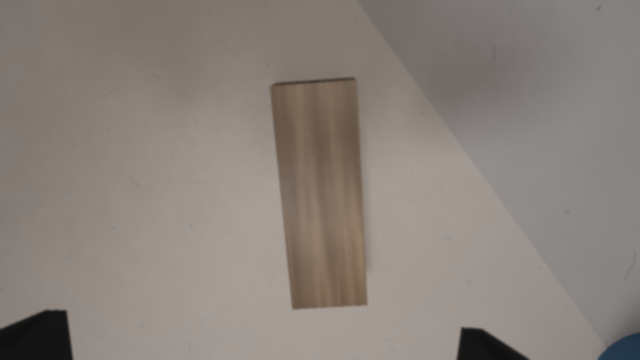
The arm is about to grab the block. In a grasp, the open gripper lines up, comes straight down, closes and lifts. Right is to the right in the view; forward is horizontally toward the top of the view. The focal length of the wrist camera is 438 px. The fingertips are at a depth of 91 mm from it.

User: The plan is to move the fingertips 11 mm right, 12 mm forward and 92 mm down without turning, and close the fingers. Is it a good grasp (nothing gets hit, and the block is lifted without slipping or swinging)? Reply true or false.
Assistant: true
